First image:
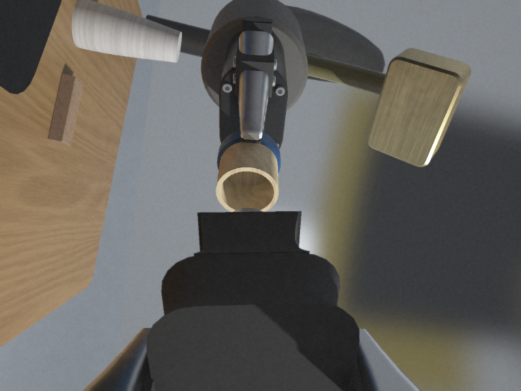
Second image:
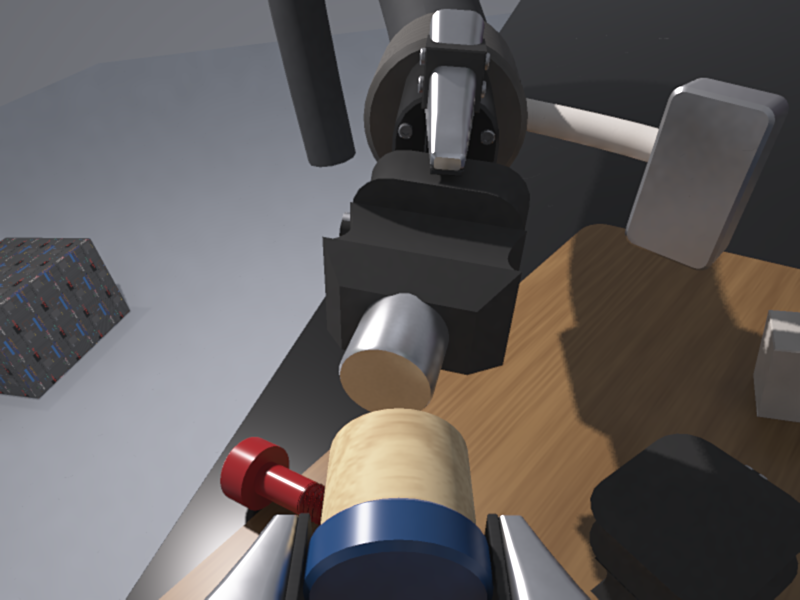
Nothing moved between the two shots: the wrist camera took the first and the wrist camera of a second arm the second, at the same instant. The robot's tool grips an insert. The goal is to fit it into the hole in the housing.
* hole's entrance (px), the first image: [247, 192]
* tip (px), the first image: [247, 230]
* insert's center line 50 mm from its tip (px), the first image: [251, 324]
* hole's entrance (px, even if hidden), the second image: [399, 457]
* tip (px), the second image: [384, 385]
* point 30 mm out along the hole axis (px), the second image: [399, 356]
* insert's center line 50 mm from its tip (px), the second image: [432, 260]
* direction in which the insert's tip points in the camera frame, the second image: [-0.24, 0.60, -0.76]
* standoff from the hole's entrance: 19.3 mm
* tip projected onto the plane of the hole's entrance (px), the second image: [382, 454]
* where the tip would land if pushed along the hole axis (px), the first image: [249, 198]
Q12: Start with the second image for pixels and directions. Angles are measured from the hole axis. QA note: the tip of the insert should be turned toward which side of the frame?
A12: Right
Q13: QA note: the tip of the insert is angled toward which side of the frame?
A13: Left
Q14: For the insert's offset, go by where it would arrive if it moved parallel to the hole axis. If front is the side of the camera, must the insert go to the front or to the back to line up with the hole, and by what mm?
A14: To the back, 0.8 mm.
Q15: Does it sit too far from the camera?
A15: No.
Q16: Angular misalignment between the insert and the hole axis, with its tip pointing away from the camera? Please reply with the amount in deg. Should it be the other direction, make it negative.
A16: 3
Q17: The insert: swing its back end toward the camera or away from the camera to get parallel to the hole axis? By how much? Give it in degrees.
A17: away, 3°
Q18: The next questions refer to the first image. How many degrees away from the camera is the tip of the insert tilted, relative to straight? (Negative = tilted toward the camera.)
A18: 14°
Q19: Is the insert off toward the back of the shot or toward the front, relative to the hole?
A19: Toward the back
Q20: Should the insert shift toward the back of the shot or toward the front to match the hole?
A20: Toward the front
